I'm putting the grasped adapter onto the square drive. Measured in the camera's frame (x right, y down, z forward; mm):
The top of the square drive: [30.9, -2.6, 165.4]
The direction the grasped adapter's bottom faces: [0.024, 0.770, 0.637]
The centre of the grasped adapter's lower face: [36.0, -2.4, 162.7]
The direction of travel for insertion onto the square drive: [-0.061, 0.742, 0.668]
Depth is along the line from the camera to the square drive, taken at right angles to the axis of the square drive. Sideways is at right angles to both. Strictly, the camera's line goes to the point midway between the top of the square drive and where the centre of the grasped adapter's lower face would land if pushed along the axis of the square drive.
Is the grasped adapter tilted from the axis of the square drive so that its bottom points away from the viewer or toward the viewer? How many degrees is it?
Toward, 1 degree
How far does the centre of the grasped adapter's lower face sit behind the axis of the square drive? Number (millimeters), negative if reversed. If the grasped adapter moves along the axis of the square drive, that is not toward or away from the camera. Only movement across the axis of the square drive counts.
-1
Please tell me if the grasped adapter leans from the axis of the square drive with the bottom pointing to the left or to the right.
Right
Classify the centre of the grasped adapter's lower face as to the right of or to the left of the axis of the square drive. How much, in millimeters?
Right, 5 mm
